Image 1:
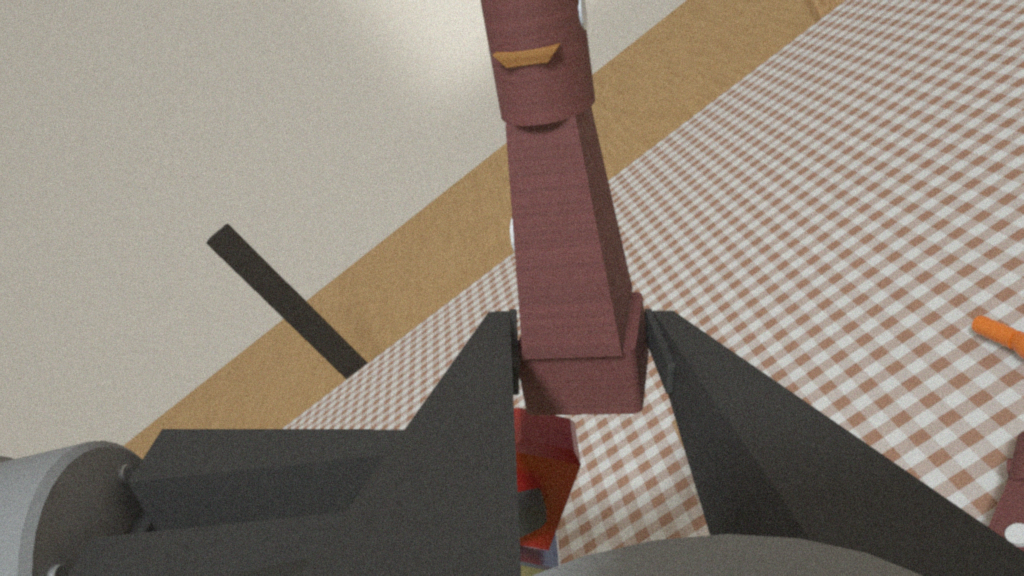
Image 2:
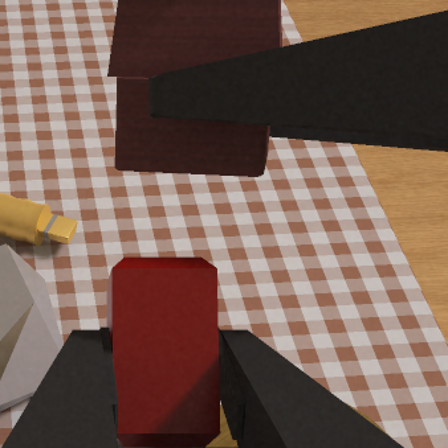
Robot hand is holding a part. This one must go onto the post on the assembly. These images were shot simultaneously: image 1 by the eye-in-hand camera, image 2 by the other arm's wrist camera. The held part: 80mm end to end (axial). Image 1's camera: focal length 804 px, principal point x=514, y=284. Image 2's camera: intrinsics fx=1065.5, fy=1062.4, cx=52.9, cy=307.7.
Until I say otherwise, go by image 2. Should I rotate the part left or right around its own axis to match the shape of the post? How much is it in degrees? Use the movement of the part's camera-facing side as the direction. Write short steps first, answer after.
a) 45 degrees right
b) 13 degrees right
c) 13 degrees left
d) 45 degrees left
Across its leading end, its midline runs from x=124, y=159 to x=265, y=165
Matched to the post, that would run from x=123, y=161 to x=264, y=162
So it's rolled about 13° left
So: b
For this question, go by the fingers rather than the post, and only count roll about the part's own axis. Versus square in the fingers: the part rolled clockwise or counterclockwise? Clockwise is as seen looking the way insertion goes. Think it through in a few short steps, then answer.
Across its leading end, its midline runs from x=124, y=159 to x=265, y=165
Square in the fingers, that would run from x=123, y=161 to x=264, y=162
So it's rolled about 13° clockwise
So: clockwise
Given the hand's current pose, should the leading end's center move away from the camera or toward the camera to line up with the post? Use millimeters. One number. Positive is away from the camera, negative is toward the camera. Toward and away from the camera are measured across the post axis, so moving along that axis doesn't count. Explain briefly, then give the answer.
Image 2: leading end at x=194, y=162, post at x=159, y=263
Image 1: leading end at x=589, y=381, post at x=546, y=428
Let g be the gap along the axis, d the offset away from image 2's camera, and s the offset to the right in image 2
s ≈ 5.8 mm
In image 2 it looks 16.5 mm out along the axis: 0.99 g - 0.17 d = 16.5
In image 1 it looks 5.3 mm across the axis (right is positive): 0.99 d + 0.12 s = 5.3
Solving: g = 17.5 mm, d = 4.7 mm
So: -4.7
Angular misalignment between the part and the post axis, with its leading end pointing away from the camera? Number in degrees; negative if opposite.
25
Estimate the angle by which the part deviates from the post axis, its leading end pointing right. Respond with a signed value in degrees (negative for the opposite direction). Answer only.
-3
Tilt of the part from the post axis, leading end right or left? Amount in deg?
left, 3 degrees
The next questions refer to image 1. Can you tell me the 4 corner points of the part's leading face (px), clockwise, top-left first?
x=544, y=354, x=649, y=350, x=642, y=414, x=524, y=416
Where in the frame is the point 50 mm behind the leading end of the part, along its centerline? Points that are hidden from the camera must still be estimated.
x=554, y=147
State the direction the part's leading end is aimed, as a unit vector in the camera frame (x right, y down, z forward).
[0.17, 0.89, 0.43]
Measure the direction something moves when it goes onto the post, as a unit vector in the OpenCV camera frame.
[-0.26, 0.87, 0.41]
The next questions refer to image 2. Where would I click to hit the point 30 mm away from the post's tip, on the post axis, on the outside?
x=156, y=80
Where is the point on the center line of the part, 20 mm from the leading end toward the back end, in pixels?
x=200, y=36
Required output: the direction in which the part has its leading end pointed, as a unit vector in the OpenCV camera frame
[-0.01, 0.95, 0.30]
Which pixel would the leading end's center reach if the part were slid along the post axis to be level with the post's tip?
x=196, y=267
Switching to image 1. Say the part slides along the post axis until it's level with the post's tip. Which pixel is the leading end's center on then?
x=565, y=449
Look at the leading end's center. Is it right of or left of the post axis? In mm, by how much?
right, 5.4 mm
